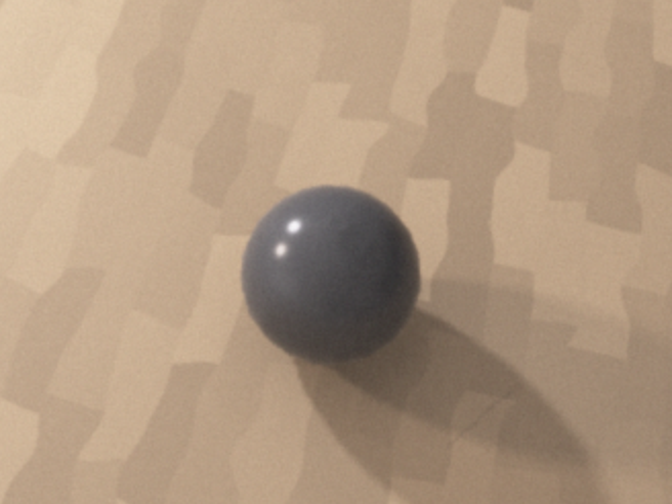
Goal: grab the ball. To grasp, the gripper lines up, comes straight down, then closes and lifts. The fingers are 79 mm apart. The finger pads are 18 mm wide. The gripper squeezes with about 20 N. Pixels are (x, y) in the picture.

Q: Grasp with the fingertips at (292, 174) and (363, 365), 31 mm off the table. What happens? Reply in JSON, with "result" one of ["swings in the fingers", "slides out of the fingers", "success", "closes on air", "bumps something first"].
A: {"result": "success"}
